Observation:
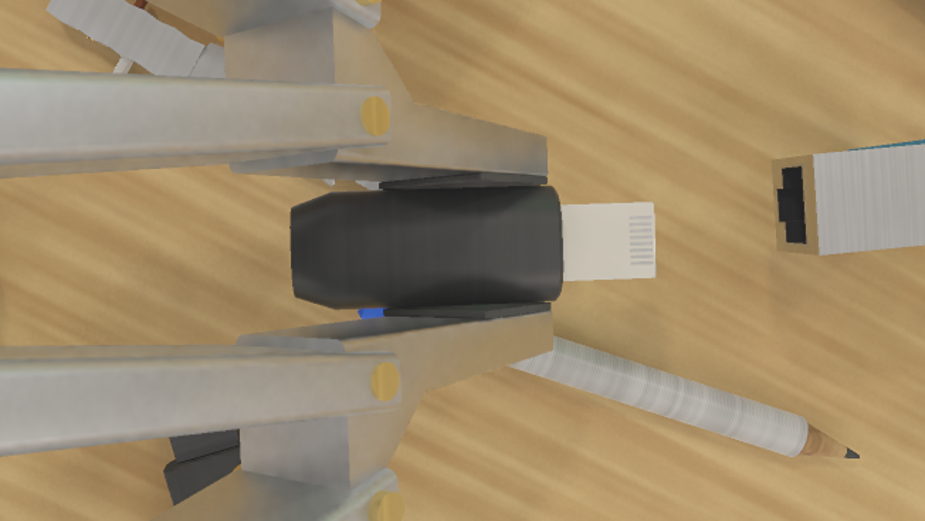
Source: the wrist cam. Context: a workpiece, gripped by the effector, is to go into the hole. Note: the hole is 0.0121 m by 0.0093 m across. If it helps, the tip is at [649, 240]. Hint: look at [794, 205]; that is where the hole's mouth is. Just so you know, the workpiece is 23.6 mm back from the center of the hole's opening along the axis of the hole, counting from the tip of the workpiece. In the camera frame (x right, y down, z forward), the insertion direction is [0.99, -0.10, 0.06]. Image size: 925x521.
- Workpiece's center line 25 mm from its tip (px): [490, 245]
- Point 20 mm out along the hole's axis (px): [670, 216]
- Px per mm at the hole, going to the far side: 2.9
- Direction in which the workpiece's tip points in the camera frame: [1.00, -0.04, 0.06]
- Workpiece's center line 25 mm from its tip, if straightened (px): [491, 255]
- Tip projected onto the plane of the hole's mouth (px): [795, 226]

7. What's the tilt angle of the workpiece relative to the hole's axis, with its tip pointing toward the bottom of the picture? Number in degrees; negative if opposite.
+3

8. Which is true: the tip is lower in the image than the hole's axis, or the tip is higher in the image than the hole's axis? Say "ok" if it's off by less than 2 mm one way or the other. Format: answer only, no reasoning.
Lower

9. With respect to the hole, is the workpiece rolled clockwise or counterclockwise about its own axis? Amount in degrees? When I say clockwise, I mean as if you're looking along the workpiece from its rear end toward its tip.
Counterclockwise, 2 degrees
